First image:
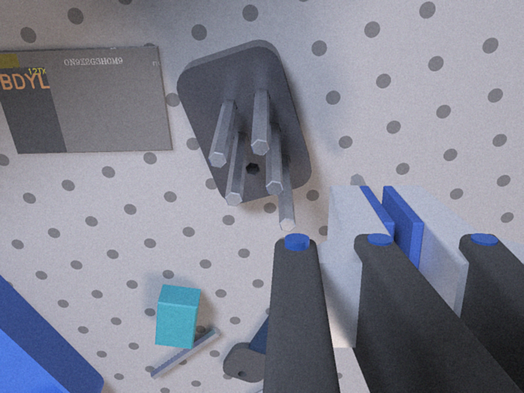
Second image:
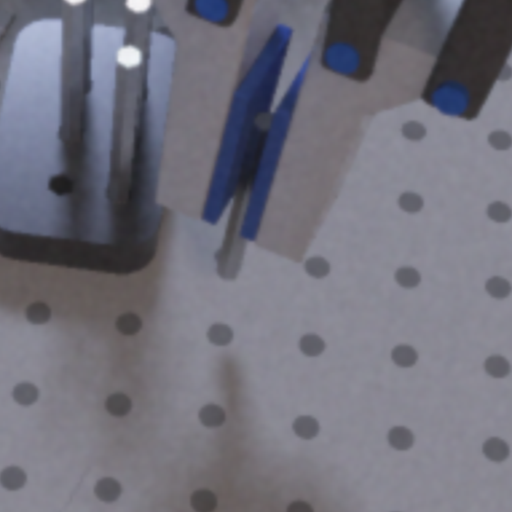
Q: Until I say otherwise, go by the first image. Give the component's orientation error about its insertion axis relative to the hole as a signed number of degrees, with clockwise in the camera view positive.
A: 18°

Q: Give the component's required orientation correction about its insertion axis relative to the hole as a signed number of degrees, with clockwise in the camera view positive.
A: -18°

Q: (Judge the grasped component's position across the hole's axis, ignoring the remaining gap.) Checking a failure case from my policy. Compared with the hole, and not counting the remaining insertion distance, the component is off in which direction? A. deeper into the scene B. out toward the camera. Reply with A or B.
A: A

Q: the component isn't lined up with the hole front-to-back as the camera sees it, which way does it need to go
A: forward, toward the camera

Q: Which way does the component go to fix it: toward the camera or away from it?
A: Toward the camera, 9.2 mm.

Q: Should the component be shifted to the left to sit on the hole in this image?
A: Yes
